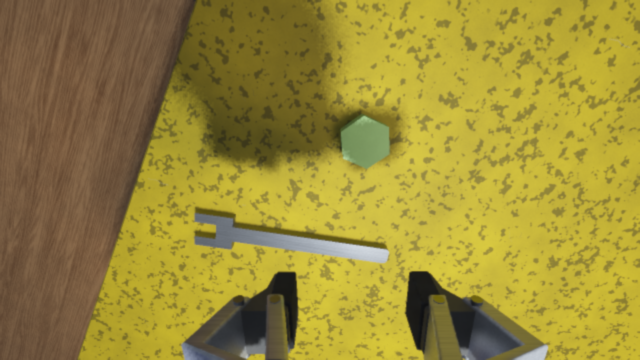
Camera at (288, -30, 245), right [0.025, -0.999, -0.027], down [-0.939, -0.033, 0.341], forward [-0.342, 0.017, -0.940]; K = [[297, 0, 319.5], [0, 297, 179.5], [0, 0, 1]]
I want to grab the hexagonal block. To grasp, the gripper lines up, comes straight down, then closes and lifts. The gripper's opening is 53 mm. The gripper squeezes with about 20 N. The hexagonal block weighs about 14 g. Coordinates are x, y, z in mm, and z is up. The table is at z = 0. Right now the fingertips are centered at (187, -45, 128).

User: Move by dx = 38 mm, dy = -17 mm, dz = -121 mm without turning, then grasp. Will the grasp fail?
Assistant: No.

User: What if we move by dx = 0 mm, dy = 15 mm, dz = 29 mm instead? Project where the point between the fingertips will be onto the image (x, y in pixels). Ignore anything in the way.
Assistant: (318, 343)

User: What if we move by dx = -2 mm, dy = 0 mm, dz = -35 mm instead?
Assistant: (347, 254)
